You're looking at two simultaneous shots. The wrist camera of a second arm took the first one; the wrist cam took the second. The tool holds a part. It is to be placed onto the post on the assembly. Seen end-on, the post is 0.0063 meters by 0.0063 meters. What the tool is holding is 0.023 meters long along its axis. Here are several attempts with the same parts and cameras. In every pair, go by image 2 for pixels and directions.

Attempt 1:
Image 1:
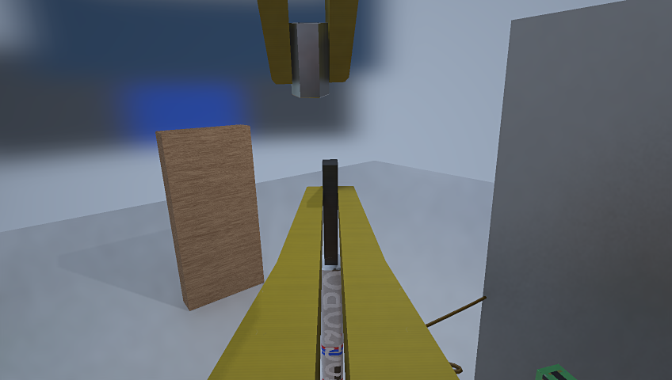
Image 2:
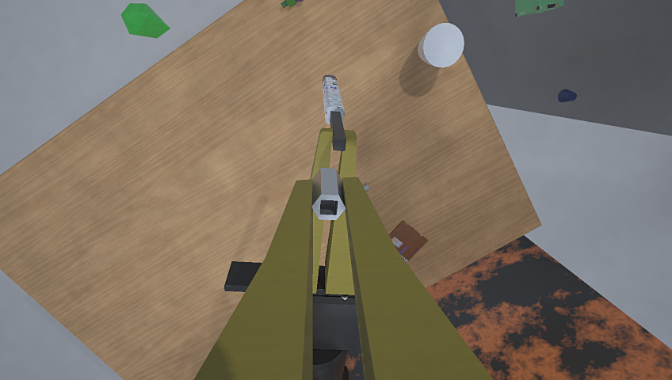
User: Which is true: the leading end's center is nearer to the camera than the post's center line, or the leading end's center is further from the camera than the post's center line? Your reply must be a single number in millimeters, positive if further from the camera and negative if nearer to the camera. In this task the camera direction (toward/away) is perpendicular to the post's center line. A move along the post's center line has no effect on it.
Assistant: +4
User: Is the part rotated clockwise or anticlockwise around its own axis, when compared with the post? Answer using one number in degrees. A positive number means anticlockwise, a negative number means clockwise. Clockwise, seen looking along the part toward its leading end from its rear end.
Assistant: +1
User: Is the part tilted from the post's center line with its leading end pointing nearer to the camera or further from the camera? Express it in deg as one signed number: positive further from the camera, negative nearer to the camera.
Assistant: -1
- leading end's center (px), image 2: (327, 179)
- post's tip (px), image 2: (339, 145)
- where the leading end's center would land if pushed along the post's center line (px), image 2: (325, 154)
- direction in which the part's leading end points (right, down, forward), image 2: [-0.05, -0.50, 0.87]

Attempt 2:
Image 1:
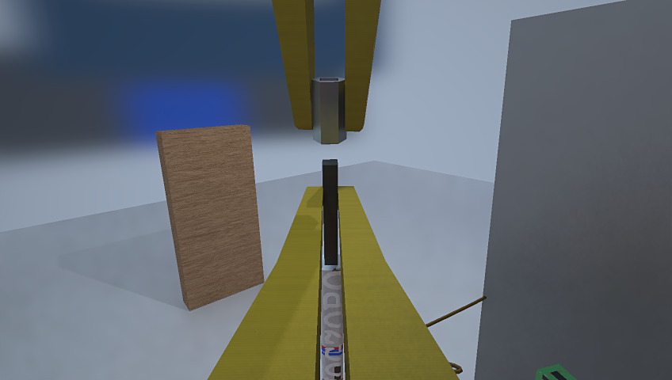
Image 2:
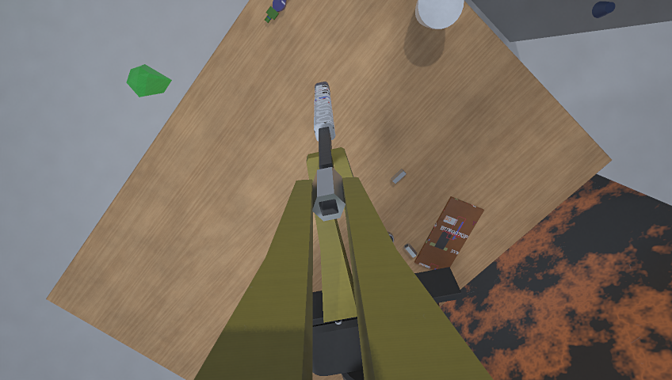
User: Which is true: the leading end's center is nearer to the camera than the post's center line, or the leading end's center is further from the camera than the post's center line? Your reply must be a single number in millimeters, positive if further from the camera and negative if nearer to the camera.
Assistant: 0
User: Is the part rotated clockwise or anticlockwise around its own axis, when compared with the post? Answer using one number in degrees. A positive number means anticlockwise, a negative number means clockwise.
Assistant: 0
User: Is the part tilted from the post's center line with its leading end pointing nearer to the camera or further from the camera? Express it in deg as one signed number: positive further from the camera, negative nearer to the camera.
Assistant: 0
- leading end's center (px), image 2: (327, 179)
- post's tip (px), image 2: (326, 170)
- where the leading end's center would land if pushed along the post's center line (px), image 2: (326, 169)
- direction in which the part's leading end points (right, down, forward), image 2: [-0.05, -0.50, 0.87]

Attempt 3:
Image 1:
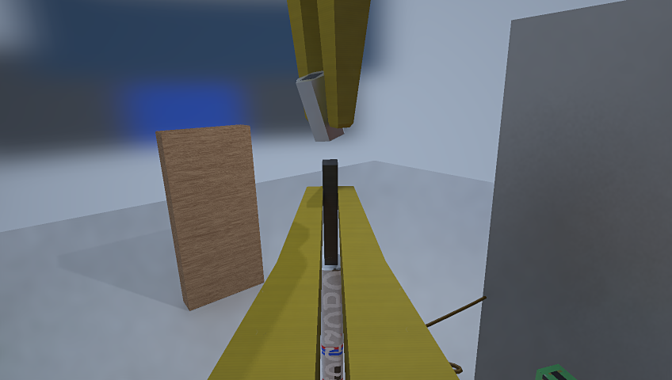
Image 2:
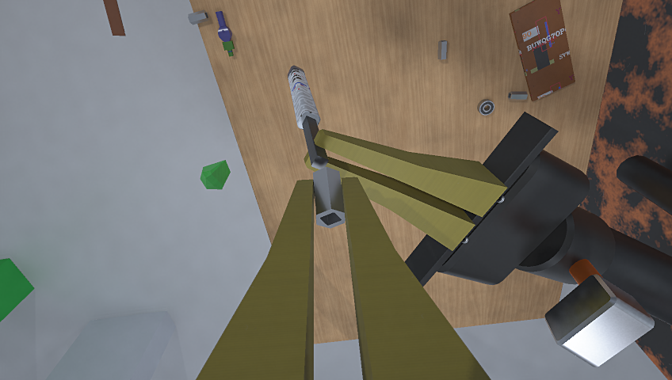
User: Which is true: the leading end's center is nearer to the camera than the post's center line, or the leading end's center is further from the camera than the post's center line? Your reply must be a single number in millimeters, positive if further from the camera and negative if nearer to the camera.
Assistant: +1
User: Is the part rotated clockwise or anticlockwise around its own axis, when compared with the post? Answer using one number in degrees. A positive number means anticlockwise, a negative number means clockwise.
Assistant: -31
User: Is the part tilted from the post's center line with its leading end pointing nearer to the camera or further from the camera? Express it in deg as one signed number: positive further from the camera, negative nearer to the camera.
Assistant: -15
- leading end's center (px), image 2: (326, 176)
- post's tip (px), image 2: (320, 163)
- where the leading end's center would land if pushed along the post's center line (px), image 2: (322, 163)
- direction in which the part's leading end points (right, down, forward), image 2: [-0.10, -0.76, 0.65]

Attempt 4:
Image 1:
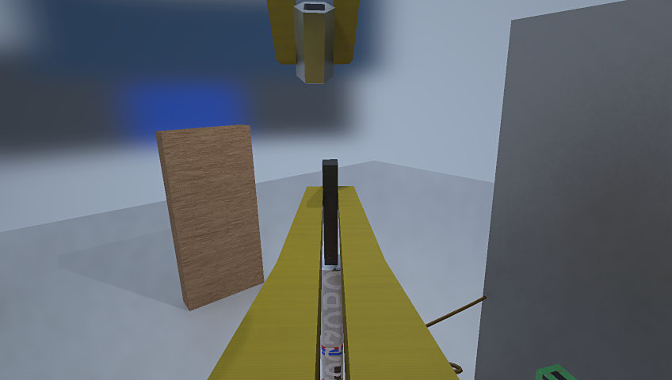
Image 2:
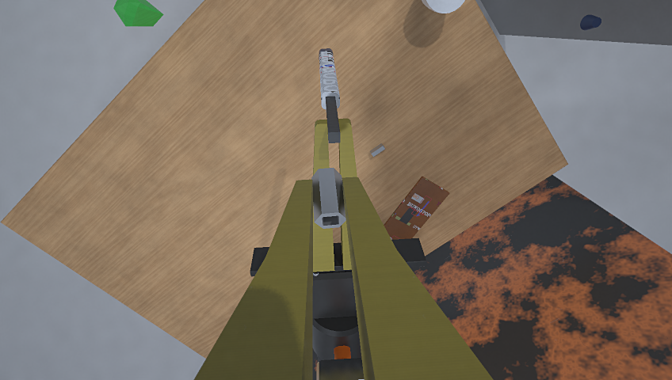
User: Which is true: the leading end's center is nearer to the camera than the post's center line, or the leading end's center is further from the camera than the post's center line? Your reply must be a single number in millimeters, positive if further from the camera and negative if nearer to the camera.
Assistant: +1
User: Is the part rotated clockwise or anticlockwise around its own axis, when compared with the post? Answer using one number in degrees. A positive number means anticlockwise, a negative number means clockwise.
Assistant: +1
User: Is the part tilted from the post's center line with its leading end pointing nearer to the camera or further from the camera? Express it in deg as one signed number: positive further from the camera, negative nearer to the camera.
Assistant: -17
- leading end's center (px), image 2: (326, 176)
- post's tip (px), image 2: (334, 137)
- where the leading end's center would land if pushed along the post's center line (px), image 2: (324, 140)
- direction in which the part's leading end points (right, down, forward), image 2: [-0.09, -0.80, 0.59]
